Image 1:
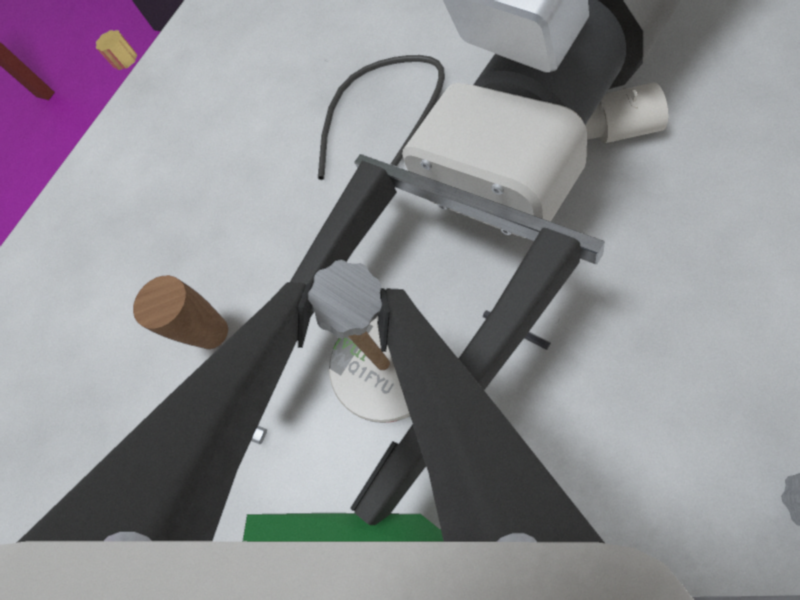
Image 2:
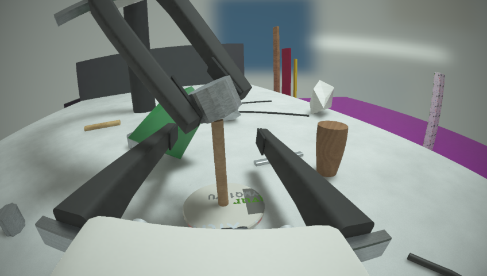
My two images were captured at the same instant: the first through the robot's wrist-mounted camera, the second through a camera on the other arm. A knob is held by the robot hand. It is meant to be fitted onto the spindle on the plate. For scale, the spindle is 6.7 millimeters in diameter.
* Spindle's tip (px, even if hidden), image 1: (347, 322)
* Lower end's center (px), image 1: (345, 305)
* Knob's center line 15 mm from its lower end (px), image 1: (345, 296)
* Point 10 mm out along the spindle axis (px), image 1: (339, 312)
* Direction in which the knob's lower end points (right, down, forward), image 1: [-0.12, 0.19, 0.97]
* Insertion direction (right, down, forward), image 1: [0.19, 0.37, 0.91]
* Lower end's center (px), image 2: (221, 113)
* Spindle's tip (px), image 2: (217, 120)
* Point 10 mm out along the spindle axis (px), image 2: (216, 101)
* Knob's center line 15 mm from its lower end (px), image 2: (208, 86)
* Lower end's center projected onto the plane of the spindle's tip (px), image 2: (221, 121)
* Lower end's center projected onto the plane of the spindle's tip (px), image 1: (349, 310)
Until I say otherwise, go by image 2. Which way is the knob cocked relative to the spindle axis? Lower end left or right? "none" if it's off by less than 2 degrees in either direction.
Right
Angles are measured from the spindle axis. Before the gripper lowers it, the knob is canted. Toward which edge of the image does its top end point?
Left
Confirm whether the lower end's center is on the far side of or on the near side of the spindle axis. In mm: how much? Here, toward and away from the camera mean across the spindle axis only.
Near side, 4.1 mm
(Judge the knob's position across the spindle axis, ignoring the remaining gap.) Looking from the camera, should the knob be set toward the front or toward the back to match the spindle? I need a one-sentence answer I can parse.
It should be set toward the back.
